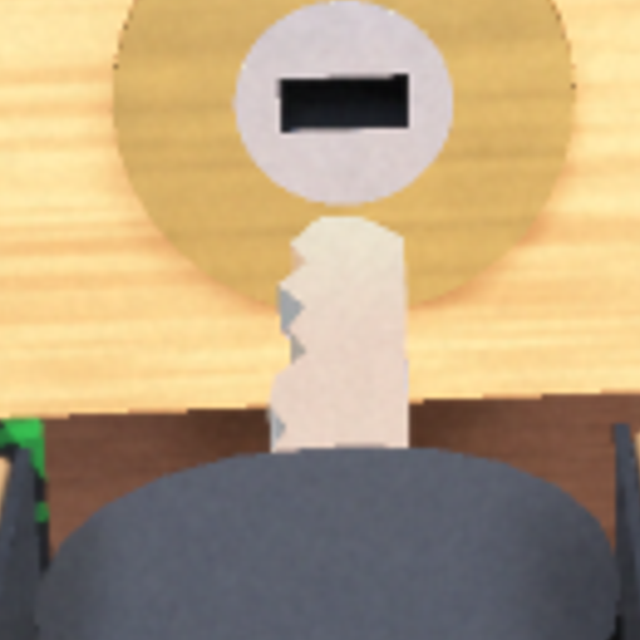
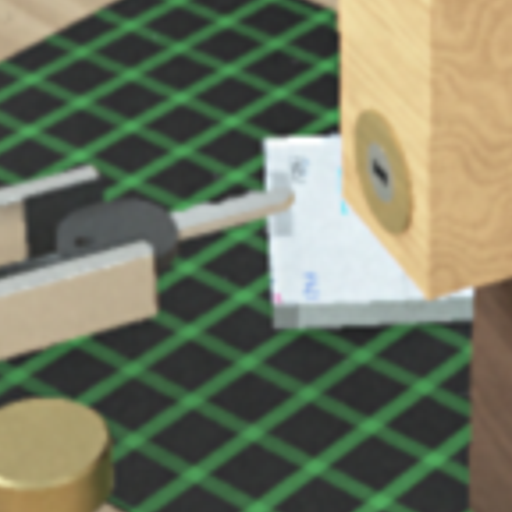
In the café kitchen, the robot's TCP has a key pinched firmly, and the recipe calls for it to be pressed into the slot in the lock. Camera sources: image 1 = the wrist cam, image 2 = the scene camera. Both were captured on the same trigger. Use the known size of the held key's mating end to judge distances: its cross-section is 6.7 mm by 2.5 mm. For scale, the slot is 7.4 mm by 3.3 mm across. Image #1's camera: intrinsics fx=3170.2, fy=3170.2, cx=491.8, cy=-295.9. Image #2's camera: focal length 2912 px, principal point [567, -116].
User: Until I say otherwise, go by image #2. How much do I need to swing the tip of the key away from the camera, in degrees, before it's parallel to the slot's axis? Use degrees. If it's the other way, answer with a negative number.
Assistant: -0.2
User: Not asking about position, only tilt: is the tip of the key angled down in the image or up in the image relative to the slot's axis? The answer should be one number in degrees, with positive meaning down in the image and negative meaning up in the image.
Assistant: 0.1
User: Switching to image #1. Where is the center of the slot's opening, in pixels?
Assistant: [344, 103]
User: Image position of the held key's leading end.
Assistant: [340, 238]
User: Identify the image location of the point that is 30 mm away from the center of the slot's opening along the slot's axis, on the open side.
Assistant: [337, 335]
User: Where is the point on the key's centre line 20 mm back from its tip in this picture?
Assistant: [335, 419]
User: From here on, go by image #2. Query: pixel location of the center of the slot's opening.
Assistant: [380, 172]
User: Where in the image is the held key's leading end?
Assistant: [293, 194]
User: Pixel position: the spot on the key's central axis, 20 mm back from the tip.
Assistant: [201, 218]
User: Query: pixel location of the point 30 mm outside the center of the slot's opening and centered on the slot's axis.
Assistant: [245, 208]
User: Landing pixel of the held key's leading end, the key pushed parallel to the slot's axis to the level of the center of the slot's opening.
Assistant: [380, 171]
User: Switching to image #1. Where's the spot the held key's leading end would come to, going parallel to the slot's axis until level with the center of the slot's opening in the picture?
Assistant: [344, 97]
